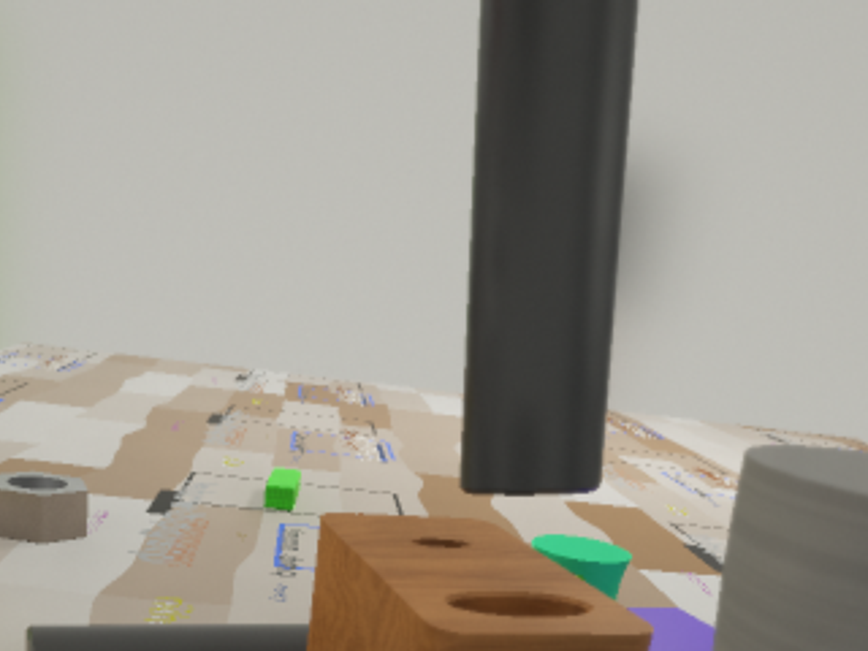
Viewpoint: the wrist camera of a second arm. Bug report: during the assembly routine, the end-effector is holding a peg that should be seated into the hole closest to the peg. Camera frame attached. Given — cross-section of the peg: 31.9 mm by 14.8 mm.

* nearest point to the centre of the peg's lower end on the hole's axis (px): [538, 495]
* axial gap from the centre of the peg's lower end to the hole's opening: 23.1 mm
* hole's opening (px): [519, 603]
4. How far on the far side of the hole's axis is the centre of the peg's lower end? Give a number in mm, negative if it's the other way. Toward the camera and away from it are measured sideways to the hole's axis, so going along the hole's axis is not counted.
2.2
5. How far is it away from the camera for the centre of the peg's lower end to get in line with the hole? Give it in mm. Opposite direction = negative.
-2.2
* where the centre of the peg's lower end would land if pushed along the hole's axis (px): [512, 599]
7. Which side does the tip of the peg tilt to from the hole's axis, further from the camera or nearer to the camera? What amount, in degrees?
4.6° nearer
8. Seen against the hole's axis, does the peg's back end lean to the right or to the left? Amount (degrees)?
6.5° left
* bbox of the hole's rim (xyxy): [447, 592, 588, 615]
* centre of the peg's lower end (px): [531, 492]
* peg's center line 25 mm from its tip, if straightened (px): [553, 366]
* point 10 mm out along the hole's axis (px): [527, 557]
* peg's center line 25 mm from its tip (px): [538, 365]
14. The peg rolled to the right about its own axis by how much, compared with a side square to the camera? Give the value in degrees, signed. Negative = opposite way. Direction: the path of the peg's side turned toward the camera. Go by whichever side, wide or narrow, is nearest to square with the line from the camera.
30.2
